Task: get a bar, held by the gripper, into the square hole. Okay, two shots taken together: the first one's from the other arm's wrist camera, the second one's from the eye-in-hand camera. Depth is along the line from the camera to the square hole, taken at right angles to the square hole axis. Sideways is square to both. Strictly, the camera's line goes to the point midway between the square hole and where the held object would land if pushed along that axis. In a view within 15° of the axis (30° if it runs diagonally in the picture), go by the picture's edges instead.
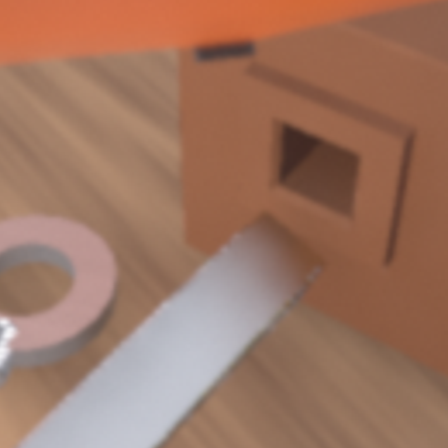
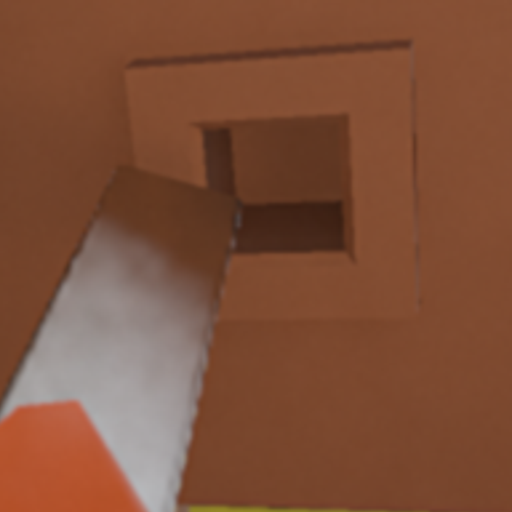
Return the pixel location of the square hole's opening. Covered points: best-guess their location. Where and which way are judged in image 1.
x=314, y=175

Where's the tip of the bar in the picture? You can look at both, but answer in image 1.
x=279, y=257

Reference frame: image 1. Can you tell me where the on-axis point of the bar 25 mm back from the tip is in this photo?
x=200, y=338

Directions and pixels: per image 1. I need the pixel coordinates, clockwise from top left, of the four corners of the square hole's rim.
x=278, y=124, x=356, y=159, x=348, y=224, x=275, y=189

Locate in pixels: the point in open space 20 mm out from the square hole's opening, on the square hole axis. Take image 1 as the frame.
x=254, y=239

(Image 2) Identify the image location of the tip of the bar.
x=162, y=240

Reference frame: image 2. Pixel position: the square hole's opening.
x=272, y=194

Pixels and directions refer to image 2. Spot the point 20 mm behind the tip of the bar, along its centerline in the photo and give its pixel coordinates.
x=138, y=309

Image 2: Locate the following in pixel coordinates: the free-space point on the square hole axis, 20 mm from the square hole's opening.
x=246, y=256

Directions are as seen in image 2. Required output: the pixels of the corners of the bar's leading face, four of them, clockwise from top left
x=115, y=162, x=244, y=199, x=207, y=316, x=84, y=280

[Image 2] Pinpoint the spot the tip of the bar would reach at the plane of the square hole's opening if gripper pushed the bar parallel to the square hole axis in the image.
x=183, y=204

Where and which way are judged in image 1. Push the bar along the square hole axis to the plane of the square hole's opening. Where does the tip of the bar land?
x=314, y=219

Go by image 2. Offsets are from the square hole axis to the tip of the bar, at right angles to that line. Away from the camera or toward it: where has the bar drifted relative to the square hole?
Away from it

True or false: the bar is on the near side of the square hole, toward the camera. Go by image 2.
False

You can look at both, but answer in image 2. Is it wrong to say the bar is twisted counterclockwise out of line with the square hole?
Yes

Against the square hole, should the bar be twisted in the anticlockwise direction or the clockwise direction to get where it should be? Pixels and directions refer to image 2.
anticlockwise

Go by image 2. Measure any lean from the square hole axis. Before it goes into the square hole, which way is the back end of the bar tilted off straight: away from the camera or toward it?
The back end is tilted 3° toward the camera.

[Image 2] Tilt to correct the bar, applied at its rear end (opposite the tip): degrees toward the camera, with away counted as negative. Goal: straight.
-3°

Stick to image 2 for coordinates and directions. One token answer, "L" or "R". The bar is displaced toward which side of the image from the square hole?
L

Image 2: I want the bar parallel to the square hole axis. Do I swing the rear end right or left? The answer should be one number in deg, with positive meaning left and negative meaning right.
4
